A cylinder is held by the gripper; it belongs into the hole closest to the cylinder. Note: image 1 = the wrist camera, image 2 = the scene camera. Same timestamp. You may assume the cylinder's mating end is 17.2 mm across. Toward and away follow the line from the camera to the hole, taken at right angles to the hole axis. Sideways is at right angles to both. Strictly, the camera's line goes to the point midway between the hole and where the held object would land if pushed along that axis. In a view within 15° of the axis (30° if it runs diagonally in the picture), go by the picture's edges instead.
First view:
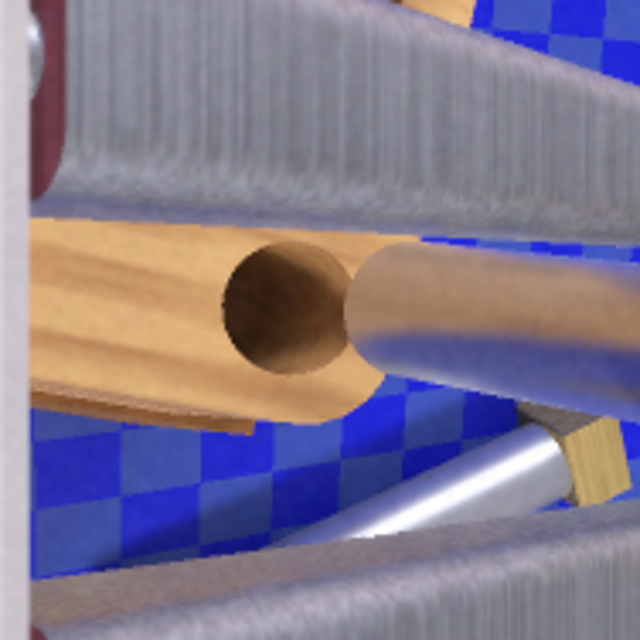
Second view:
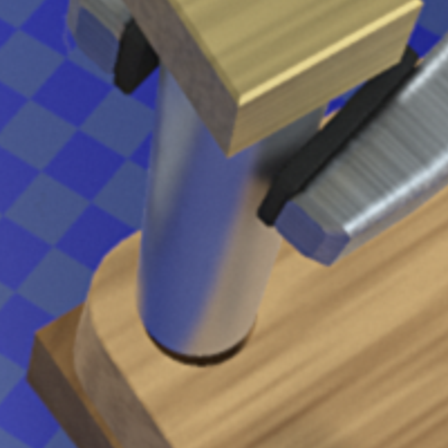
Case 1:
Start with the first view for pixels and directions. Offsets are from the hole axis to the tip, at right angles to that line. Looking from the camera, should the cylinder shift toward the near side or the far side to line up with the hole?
Near side
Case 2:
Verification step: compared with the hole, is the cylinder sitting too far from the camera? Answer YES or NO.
YES
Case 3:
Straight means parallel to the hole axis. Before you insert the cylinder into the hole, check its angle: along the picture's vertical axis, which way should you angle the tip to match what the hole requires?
Down
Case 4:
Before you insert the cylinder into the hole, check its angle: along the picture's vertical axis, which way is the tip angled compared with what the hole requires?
Up
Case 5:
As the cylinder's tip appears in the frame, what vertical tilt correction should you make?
Tip tilted down
